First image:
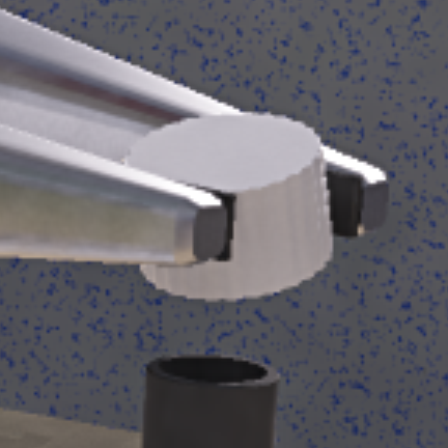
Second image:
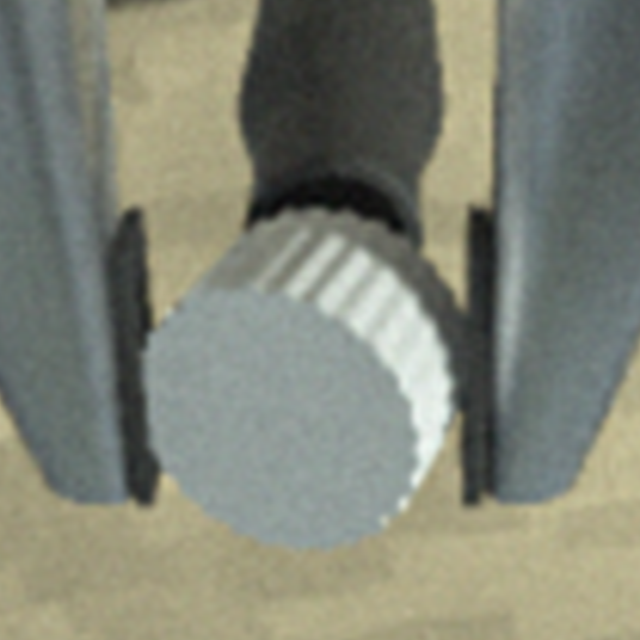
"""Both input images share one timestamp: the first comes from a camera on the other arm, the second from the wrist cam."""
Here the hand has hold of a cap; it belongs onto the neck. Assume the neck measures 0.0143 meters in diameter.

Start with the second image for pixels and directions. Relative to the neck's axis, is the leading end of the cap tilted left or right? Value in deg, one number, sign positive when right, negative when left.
19

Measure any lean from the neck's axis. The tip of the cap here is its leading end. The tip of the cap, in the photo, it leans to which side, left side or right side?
right

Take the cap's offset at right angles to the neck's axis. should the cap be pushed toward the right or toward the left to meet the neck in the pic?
toward the left

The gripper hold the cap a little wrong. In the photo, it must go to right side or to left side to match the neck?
Left side

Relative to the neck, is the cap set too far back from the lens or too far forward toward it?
Too far back from the lens, 1.6 mm.

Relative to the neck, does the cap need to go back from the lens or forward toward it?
Forward toward the lens, 1.6 mm.
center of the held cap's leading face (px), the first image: x=237, y=255
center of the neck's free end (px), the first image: x=213, y=369
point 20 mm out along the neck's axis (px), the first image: x=225, y=189
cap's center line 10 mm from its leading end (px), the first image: x=226, y=171
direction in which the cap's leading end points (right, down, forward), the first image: [0.00, 0.86, 0.52]
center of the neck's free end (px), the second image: x=332, y=241
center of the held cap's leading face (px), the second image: x=337, y=338
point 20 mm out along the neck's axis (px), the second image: x=325, y=366
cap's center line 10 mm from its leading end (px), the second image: x=286, y=407
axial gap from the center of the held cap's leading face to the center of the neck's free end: 13.0 mm
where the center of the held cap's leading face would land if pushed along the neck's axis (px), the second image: x=341, y=260
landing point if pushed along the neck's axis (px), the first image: x=229, y=371

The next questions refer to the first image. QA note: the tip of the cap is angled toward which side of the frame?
Right

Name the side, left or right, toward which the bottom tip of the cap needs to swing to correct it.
left
